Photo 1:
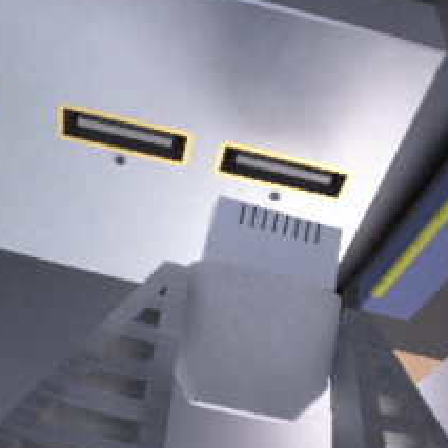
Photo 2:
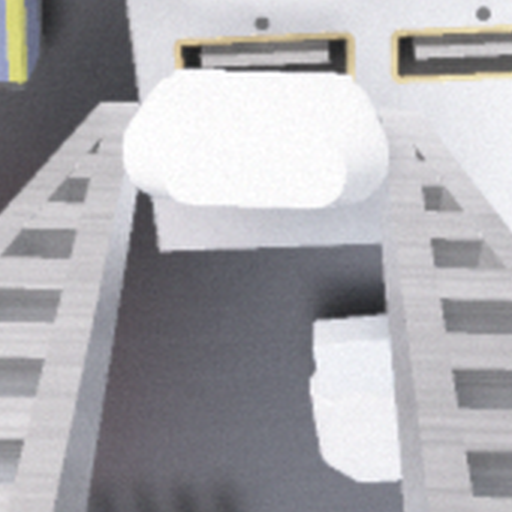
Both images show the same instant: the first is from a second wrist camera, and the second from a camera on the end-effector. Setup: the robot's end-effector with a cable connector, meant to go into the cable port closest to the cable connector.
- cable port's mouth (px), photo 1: (283, 172)
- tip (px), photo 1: (278, 217)
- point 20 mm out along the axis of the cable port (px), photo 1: (275, 260)
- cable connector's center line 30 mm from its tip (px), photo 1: (244, 394)
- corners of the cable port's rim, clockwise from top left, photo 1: (225, 145), (349, 174), (337, 198), (218, 171)
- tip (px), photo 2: (262, 94)
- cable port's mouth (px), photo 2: (264, 62)
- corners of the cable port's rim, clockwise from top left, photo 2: (180, 44), (347, 37), (348, 79), (184, 86)
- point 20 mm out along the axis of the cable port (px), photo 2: (261, 152)
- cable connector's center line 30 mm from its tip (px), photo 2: (254, 163)
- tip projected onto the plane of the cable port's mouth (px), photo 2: (264, 54)
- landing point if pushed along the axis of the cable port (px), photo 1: (281, 177)
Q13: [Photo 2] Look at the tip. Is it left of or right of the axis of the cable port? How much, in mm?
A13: 0 mm
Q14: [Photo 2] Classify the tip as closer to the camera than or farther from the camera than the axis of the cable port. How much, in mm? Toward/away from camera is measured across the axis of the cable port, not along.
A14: closer, 1 mm
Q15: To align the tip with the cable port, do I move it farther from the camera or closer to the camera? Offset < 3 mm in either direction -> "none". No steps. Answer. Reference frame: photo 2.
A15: none
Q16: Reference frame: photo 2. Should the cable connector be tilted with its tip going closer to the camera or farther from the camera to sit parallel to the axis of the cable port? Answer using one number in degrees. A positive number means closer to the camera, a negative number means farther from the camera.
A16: 21
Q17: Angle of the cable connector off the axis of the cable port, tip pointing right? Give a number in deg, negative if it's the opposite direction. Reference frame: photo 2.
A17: 1
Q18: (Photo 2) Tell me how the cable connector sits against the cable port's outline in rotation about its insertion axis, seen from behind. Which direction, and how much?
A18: Clockwise, 4 degrees
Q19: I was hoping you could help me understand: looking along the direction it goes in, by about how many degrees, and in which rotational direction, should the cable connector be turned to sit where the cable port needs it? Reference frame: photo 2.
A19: 4° counterclockwise
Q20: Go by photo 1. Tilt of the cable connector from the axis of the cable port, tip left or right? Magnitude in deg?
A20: right, 5°
